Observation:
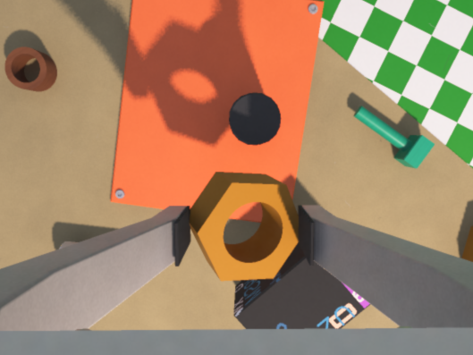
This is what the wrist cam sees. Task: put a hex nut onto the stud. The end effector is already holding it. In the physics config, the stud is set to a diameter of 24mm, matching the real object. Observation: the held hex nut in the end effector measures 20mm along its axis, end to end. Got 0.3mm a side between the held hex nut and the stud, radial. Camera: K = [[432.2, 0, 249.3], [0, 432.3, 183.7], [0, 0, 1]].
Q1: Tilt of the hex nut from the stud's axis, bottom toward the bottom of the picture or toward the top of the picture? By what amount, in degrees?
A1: 7 degrees up
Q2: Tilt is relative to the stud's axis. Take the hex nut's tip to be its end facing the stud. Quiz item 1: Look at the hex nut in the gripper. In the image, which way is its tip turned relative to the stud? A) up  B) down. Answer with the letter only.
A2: A
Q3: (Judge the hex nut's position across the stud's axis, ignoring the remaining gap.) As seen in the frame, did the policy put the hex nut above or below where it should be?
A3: Below
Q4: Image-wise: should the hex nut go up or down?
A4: Up
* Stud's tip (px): (255, 118)
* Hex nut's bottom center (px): (235, 216)
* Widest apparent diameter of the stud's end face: 50 px
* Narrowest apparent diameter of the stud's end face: 49 px
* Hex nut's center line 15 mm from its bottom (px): (248, 228)
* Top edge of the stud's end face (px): (255, 94)
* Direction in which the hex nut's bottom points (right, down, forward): [-0.36, -0.23, 0.90]
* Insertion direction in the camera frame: [-0.01, -0.12, 0.99]
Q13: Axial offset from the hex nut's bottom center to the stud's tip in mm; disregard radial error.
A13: Unclear when looking along the axis: probably 0 to 18 mm. A look from the side would settle it.
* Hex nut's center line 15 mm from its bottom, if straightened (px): (235, 224)
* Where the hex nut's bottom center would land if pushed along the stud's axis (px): (236, 211)
